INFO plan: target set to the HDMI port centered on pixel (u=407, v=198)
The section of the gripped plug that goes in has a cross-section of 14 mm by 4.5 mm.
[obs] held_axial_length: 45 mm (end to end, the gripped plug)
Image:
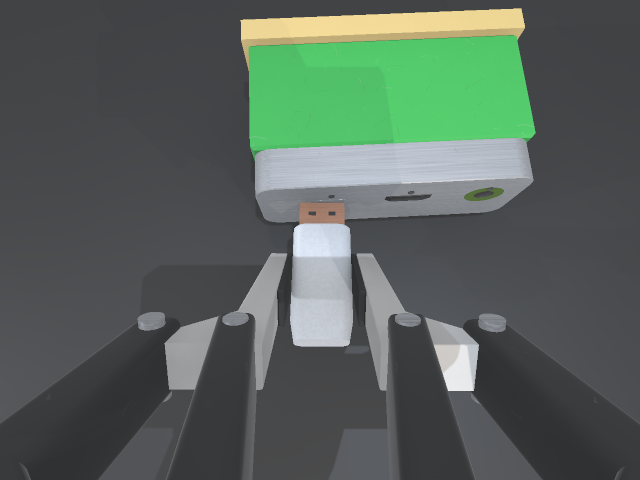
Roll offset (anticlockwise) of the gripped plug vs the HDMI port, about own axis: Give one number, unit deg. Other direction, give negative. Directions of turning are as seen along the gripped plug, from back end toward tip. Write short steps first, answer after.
Across its tip, its midline runs from (300, 205) to (343, 206)
Matched to the HDMI port, that would run from (300, 205) to (343, 206)
So it's rolled about 0°
Final answer: 0

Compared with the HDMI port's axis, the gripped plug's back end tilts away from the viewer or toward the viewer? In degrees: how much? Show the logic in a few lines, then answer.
If it were straight, the gripped plug would be seen about 71° from end-on
It's seen about 56° from end-on
Its back end leans 71 - 56 = 15° toward the viewer, so its tip points away from the viewer
Final answer: toward, 15 deg

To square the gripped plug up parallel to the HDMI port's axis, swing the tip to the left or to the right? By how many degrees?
left, 1 deg

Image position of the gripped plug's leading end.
(322, 206)

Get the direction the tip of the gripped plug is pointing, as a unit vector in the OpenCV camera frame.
[0.01, -0.87, 0.49]

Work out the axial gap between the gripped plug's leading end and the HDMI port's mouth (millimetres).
1.0 mm

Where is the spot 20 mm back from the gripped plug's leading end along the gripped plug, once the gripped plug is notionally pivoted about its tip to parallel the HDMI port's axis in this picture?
(325, 267)

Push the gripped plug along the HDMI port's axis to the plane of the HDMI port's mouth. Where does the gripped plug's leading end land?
(321, 203)
